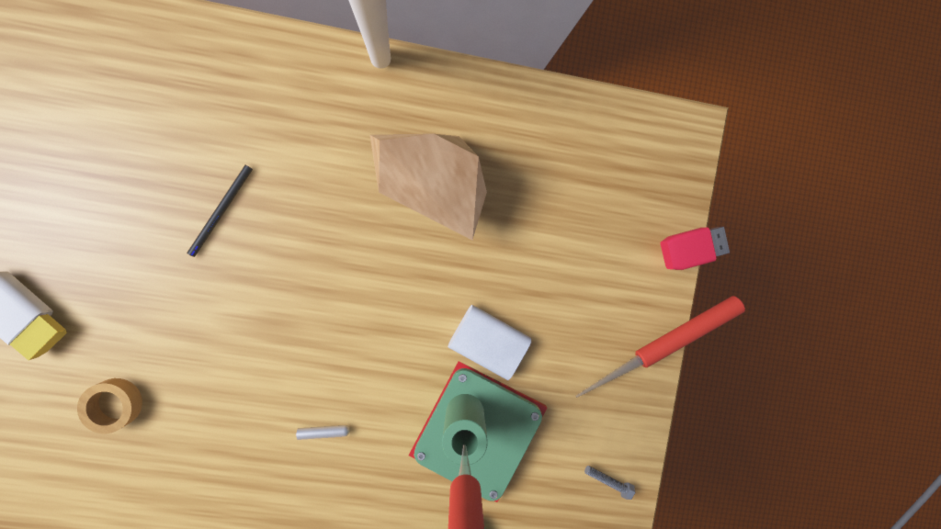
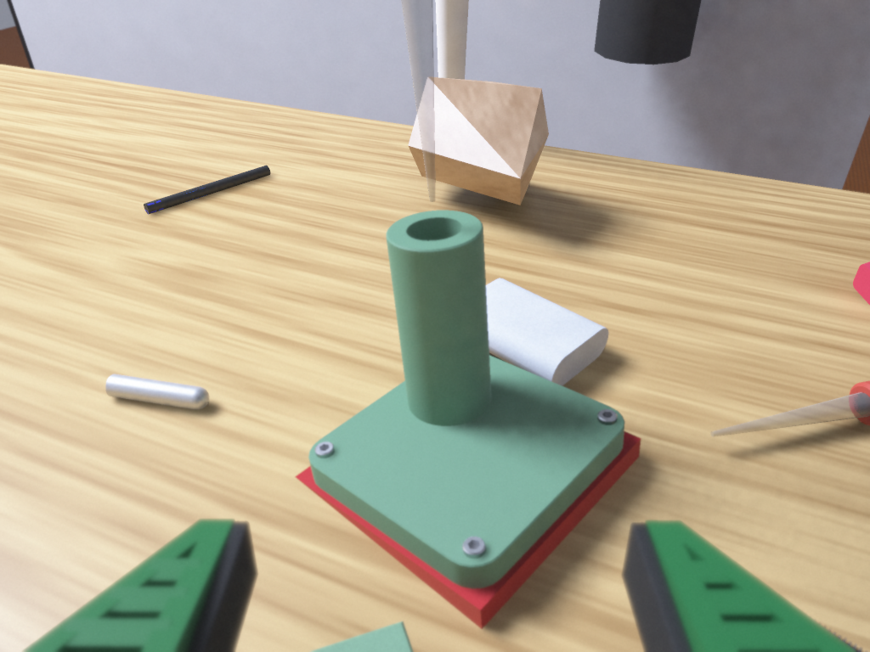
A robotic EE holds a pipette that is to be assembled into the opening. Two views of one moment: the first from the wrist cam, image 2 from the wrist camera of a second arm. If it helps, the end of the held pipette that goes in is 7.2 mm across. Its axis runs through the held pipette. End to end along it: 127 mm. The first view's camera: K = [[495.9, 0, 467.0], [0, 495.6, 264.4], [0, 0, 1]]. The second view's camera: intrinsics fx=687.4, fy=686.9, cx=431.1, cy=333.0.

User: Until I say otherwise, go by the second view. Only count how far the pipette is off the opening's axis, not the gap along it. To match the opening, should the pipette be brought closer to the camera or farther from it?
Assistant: Closer
